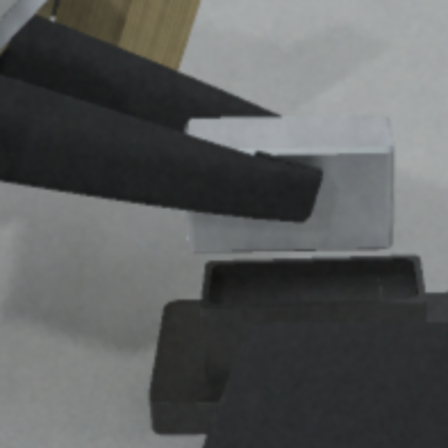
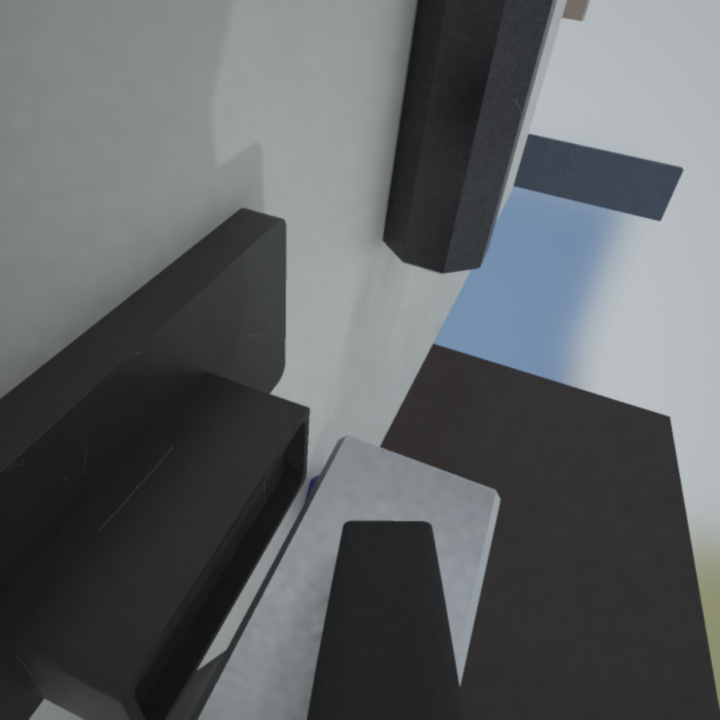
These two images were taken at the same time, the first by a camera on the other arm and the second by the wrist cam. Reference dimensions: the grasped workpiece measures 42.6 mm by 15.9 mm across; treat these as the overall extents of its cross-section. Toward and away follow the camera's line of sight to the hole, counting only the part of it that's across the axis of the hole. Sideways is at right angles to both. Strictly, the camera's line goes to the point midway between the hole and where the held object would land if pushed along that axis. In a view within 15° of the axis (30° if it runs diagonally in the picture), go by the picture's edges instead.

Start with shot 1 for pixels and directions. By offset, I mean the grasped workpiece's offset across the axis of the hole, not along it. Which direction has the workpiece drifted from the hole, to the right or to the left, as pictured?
It has drifted to the left.
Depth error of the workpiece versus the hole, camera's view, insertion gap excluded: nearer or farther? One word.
farther
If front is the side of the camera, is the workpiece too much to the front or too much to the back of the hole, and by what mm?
Too much to the back, 6.3 mm.
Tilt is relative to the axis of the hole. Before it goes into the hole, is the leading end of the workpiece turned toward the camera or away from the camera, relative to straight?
away
